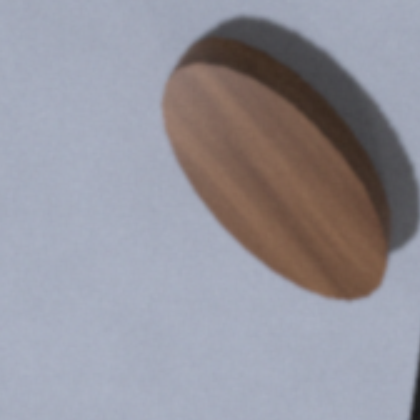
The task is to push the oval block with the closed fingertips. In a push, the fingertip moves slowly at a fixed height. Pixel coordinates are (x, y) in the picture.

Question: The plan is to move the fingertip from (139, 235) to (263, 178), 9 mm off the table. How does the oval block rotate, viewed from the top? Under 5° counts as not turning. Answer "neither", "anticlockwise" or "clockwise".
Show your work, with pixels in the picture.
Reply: In the picture, it goes mostly right.
The center of mass is at (283, 173).
The push's line passes through the center of mass.
Pushing right, through the center of mass, slides it with almost no turn.
Answer: neither
